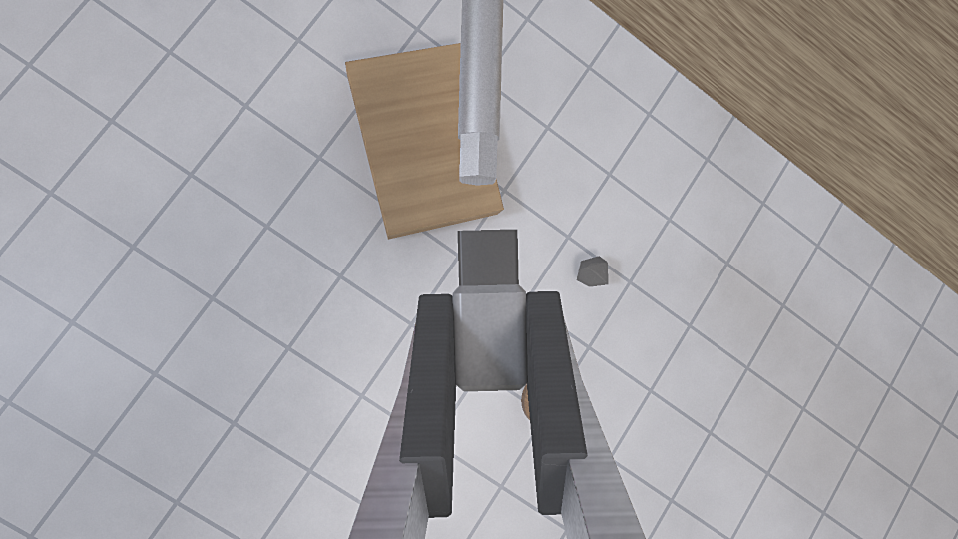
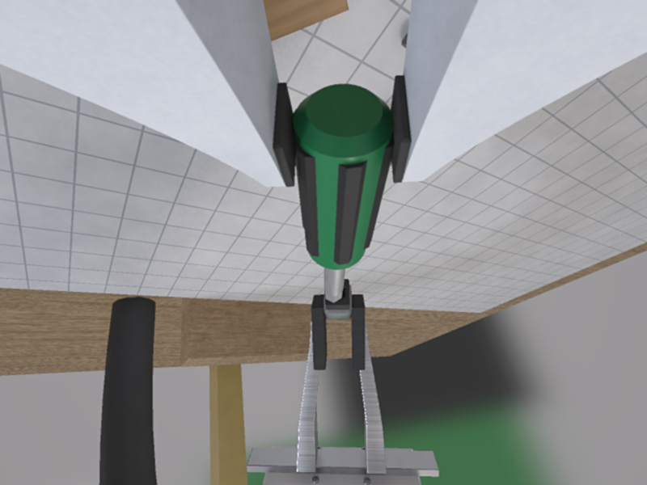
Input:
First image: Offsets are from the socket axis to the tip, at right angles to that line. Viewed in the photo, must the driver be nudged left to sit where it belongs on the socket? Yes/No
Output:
No
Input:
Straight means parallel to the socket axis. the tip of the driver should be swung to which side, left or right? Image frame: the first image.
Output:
right
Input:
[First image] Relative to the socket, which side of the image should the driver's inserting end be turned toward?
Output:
Right
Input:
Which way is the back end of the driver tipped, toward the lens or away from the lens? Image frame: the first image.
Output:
Away from the lens
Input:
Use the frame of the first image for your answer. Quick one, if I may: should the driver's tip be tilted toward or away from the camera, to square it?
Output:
Away
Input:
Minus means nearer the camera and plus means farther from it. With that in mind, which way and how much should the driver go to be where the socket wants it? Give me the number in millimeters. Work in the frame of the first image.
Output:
+4.4 mm
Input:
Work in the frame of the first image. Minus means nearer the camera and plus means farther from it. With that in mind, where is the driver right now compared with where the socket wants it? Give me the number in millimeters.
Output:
-4.4 mm
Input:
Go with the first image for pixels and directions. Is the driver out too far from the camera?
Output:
No
